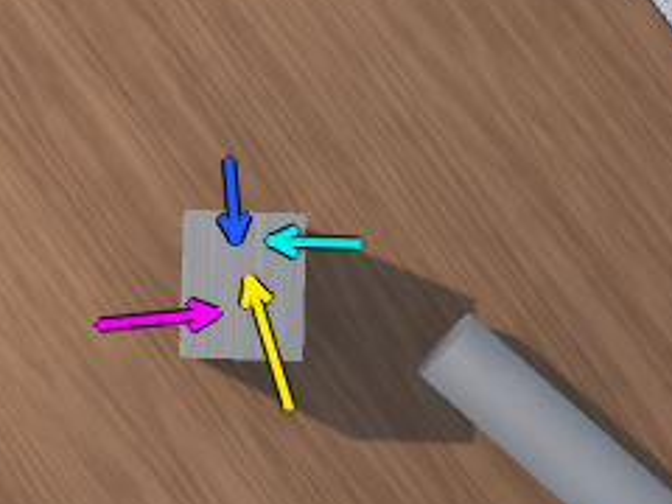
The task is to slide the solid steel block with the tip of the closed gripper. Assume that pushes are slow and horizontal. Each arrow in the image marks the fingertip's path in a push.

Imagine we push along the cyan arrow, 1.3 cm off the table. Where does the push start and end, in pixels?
From (358, 243) to (271, 240)

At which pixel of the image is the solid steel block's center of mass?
(239, 285)

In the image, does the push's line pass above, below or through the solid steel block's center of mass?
Above it

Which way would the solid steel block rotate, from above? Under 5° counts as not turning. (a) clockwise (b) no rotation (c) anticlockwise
c
